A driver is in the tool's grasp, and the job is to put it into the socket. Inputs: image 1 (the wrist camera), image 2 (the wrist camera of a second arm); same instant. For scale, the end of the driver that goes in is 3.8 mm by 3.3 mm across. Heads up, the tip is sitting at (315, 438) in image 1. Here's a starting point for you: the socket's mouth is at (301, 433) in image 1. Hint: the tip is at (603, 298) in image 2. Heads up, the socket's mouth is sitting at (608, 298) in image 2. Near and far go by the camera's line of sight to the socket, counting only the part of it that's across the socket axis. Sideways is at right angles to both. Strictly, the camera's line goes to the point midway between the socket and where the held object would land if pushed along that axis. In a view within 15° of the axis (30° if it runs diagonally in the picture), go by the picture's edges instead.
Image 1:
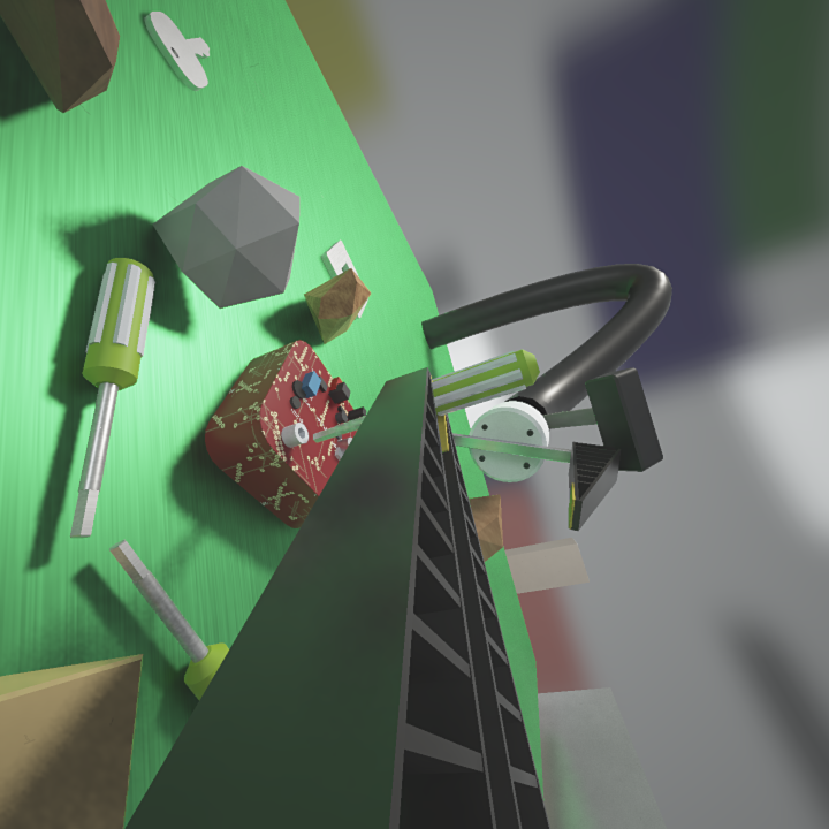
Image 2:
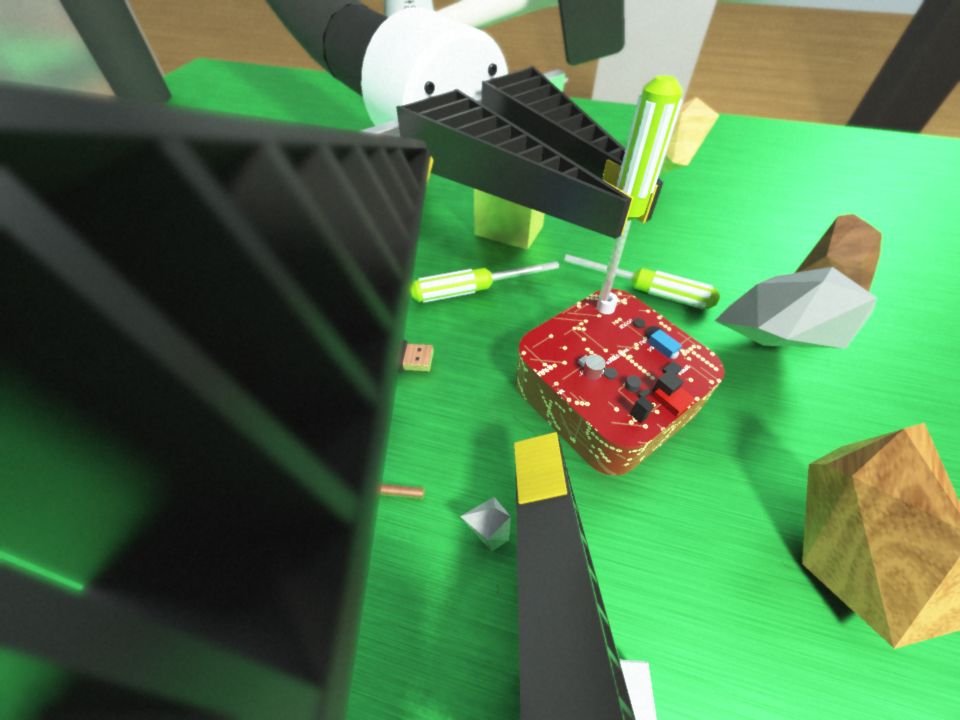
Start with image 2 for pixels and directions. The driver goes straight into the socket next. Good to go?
Not yet. Tilt the driver's rear end 4.2° toward the viewer, pivoting on its tip. Shift the driver 1.9 mm to the right and 4.1 mm away from the viewer. Then slide it straight in.
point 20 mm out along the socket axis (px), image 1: (350, 417)
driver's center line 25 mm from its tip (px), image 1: (374, 418)
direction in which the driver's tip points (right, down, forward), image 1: [-0.90, 0.29, 0.32]
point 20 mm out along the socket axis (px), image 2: (619, 261)
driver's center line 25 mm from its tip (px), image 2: (618, 246)
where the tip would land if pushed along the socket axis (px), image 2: (602, 303)
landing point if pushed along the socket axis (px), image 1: (309, 440)
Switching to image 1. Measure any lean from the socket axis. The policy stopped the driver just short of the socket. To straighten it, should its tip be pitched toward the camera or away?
Its tip should be pitched toward the camera.
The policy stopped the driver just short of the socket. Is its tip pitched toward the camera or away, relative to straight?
Its tip is pitched away from the camera.
